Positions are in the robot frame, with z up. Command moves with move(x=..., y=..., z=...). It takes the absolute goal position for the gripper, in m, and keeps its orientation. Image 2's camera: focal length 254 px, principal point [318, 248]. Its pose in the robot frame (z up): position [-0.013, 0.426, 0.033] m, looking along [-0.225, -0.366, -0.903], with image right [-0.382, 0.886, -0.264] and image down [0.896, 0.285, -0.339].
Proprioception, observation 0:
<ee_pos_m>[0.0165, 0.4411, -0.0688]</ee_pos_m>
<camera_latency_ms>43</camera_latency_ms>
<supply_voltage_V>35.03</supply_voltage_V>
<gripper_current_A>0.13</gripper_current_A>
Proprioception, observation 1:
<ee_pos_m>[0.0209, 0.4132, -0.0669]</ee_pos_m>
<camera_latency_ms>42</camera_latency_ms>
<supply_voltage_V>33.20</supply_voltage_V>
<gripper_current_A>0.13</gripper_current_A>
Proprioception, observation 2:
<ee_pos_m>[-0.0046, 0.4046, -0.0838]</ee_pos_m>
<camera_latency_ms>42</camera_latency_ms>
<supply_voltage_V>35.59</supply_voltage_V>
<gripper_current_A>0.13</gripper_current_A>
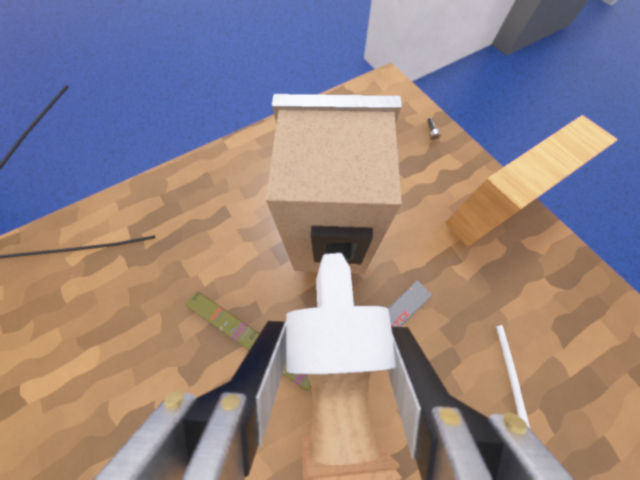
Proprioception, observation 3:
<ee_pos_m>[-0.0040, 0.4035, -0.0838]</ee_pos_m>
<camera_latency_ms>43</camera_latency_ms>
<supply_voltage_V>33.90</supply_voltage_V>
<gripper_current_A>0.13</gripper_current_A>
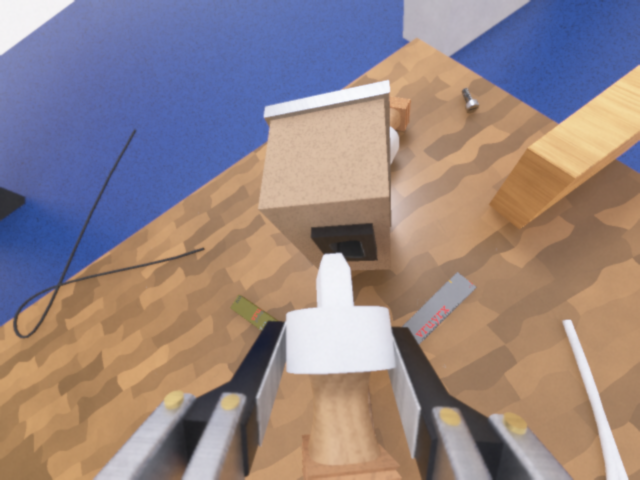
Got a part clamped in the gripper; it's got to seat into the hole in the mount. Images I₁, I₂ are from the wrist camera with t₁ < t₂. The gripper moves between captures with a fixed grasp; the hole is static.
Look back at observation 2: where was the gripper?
[-0.0046, 0.4046, -0.0838]
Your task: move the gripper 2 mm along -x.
move(x=-0.0060, y=0.4035, z=-0.0838)
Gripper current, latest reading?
0.13 A
